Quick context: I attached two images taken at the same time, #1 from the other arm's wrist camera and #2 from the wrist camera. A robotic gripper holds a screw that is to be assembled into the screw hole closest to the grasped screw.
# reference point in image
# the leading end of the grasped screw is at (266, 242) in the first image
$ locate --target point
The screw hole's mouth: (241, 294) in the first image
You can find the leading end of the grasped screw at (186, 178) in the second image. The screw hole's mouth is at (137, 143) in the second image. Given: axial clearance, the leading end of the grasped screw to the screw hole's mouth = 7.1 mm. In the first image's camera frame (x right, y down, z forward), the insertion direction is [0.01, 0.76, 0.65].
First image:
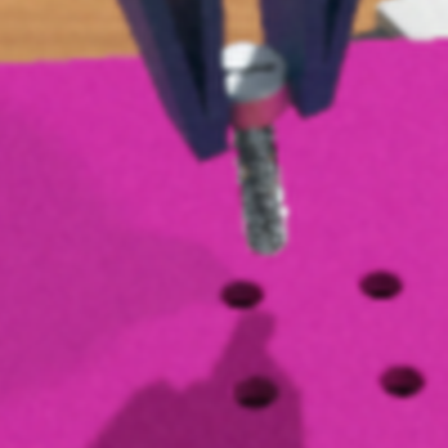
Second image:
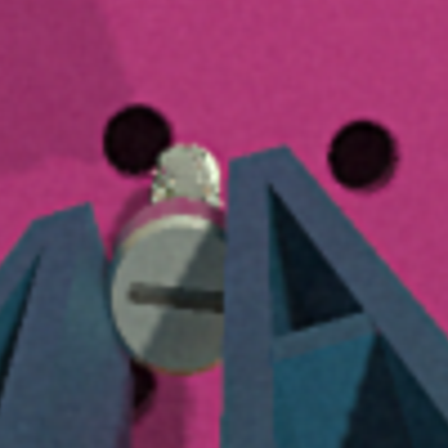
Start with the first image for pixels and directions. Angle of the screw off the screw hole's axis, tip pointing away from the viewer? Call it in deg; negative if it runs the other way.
6
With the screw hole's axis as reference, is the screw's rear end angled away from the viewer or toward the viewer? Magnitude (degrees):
toward, 6 degrees
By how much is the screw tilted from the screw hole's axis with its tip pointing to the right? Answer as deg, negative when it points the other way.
4
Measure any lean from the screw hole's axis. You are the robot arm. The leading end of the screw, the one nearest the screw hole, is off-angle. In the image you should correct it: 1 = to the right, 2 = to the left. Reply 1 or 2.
2
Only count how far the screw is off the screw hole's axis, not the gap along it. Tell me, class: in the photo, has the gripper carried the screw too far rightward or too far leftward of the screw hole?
It has carried it too far rightward.
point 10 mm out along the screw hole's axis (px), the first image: (240, 215)
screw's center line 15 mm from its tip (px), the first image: (253, 128)
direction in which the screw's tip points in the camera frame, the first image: [0.08, 0.68, 0.73]
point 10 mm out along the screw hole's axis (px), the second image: (148, 170)
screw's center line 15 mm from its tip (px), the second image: (182, 255)
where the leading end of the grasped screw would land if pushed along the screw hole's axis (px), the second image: (176, 158)
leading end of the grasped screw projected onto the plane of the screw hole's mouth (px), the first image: (266, 297)
